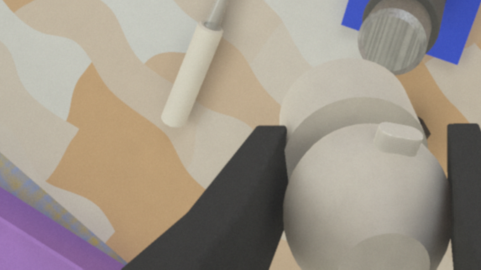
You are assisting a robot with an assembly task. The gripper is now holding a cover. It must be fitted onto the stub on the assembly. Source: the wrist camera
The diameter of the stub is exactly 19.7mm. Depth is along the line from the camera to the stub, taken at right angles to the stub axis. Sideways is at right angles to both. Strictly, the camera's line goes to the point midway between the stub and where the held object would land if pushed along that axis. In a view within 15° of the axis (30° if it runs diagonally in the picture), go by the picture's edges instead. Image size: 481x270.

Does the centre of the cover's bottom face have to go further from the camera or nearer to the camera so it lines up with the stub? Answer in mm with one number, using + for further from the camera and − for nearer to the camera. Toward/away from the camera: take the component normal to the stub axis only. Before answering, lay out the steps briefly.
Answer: Leading end at [345, 116], stub at [391, 44]
Gap along the axis ≈ 53.0 mm
Pushed straight on, it lands at [383, 44]
Its miss has a component of 3.4 px further from the camera
Scale that way ≈ 3.43 px/mm
Offset = 3.4 / 3.43 = 1.0 mm
Answer: -1.0
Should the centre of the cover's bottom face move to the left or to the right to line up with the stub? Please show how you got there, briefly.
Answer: Leading end at [345, 116], stub at [391, 44]
Gap along the axis ≈ 53.0 mm
Pushed straight on, it lands at [383, 44]
Its miss has a component of 6.9 px to the left
Scale that way ≈ 3.59 px/mm
Offset = 6.9 / 3.59 = 1.9 mm
Answer: Right
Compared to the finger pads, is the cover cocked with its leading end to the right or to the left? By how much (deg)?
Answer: 13° left
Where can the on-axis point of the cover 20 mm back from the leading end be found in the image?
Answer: [360, 177]
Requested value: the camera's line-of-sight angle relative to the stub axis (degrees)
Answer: 17
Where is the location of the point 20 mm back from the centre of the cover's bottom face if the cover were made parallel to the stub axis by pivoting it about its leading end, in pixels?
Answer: [320, 162]
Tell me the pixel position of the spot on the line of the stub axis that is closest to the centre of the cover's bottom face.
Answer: [356, 116]
